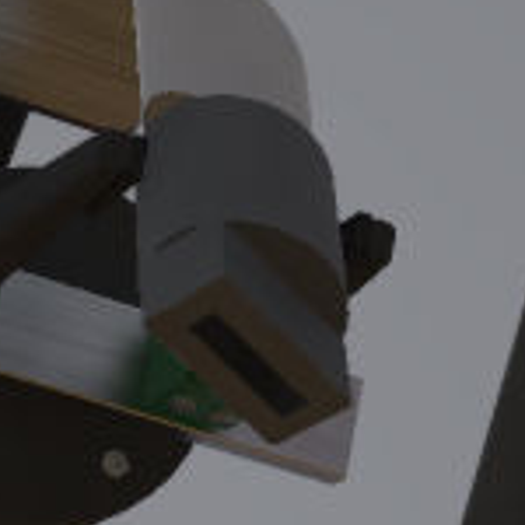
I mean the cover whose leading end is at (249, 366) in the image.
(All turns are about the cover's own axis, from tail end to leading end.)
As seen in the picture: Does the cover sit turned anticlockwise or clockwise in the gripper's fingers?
Clockwise

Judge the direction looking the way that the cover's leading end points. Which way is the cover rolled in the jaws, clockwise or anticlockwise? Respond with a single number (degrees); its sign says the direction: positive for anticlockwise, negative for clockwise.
+27

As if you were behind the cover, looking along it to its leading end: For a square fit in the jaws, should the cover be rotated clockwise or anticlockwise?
Clockwise
